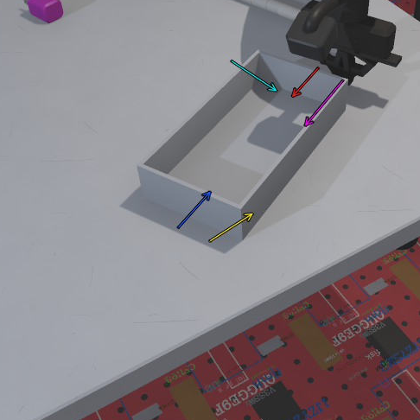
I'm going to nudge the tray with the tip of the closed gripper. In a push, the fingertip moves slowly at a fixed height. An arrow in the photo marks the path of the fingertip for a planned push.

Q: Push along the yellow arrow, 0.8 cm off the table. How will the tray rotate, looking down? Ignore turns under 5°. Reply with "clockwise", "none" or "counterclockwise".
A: counterclockwise

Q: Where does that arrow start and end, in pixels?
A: From (209, 240) to (252, 213)
